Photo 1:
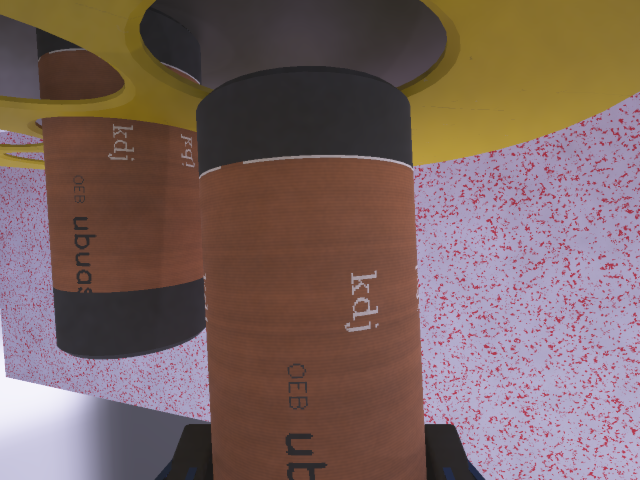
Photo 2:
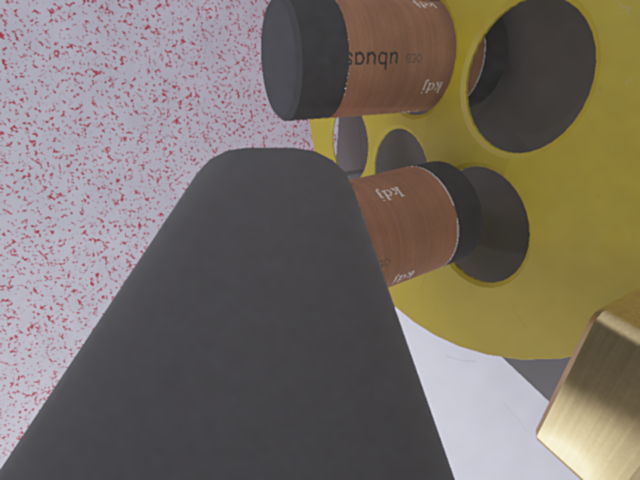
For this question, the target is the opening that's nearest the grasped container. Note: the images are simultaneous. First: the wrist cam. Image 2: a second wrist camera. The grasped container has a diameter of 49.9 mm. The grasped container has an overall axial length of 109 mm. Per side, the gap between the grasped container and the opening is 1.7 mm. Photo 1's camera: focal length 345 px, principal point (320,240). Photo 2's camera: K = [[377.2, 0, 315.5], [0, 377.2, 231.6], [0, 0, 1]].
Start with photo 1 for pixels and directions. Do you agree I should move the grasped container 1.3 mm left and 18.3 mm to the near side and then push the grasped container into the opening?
Not yet. Swing the grasped container's tail end 2.4° left and 4.4° to the far side, pivoting on its leading end. Then make that move, and slide it straight in.
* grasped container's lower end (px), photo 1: (304,112)
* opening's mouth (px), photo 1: (297,71)
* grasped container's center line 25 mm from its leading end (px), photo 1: (308,215)
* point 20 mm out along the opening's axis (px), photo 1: (298,178)
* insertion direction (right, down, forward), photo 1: [0.00, -1.00, -0.08]
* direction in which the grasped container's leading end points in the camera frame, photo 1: [-0.05, -1.00, -0.01]
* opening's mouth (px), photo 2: (474,225)
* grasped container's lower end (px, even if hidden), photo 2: (443,211)
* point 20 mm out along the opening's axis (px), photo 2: (439,233)
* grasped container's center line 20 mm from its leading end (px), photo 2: (411,220)
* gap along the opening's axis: 2.5 mm
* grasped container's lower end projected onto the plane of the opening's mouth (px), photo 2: (447,210)
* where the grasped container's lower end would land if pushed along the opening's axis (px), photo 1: (304,102)
